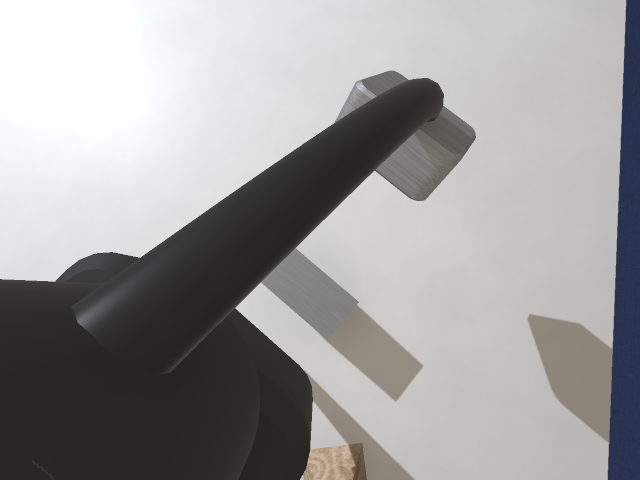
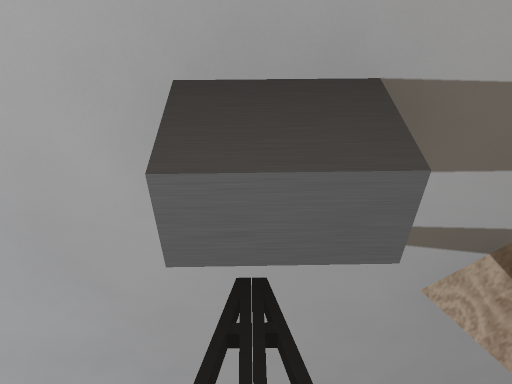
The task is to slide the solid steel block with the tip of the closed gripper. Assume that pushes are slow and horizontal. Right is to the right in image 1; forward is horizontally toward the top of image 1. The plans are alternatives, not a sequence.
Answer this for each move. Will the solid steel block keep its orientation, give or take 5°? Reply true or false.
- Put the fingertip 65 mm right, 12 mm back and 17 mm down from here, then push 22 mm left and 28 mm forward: true
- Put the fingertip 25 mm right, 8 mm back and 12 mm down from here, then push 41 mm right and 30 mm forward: false
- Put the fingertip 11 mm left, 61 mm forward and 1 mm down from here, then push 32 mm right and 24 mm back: true
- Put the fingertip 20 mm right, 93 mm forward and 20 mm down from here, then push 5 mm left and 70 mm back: false
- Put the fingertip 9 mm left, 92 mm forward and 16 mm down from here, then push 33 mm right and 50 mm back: true
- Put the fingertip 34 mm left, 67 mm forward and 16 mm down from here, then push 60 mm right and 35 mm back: true
